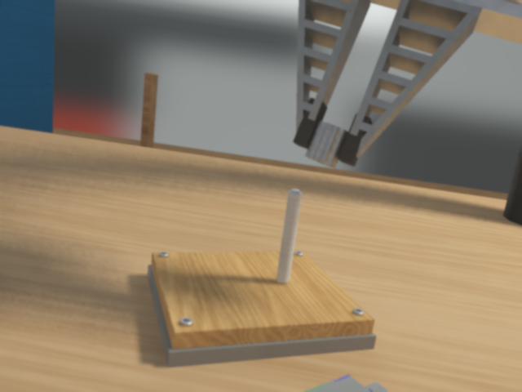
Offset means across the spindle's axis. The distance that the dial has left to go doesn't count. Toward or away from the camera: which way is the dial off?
Toward the camera

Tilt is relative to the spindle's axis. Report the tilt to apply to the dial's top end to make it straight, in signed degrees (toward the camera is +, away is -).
+11°

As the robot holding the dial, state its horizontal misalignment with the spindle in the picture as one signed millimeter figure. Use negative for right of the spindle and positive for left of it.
-9.2 mm

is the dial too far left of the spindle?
no

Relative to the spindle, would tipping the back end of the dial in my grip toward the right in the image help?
No

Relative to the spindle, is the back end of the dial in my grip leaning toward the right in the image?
Yes
